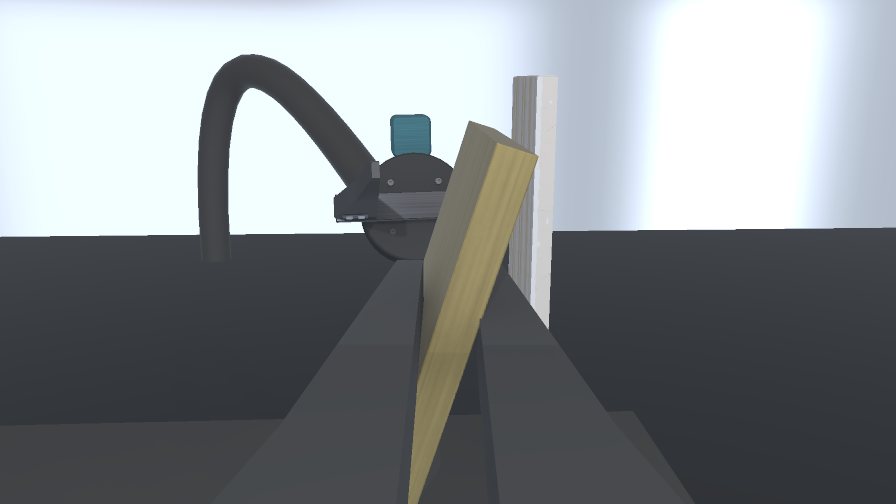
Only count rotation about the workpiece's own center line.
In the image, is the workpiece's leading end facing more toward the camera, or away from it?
away
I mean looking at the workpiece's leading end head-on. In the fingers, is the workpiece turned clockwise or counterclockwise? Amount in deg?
18° counterclockwise
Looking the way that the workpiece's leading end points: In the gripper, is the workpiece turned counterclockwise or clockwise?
clockwise
